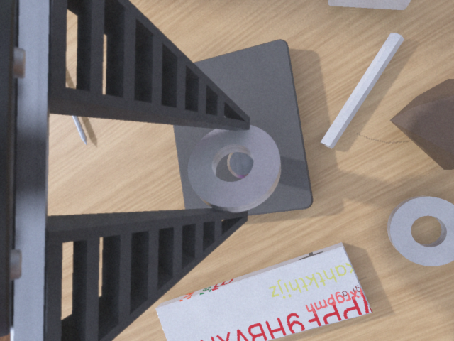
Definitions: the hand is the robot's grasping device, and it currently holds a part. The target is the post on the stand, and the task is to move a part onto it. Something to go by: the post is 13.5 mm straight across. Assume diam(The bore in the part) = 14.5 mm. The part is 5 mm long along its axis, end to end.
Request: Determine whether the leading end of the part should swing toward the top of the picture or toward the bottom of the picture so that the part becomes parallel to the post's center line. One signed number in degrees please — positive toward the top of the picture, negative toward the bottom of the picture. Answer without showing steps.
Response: 26
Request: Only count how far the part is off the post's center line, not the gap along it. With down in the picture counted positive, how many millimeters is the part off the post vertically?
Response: 3 mm
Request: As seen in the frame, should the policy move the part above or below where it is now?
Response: Above
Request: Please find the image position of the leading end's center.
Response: (235, 169)
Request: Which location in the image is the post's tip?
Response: (242, 162)
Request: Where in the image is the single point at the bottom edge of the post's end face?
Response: (242, 175)
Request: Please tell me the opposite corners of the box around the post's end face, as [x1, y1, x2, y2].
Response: [229, 148, 255, 175]
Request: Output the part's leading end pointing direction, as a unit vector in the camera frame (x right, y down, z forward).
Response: [0.21, 0.44, 0.87]
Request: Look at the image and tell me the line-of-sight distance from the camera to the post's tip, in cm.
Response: 11.8 cm
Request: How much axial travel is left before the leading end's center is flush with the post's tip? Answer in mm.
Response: Unclear when looking along the axis: roughly 7 to 19 mm. A look from the side would settle it.
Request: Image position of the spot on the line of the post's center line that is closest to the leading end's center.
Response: (233, 160)
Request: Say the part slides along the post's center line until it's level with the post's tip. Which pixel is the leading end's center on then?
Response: (243, 169)
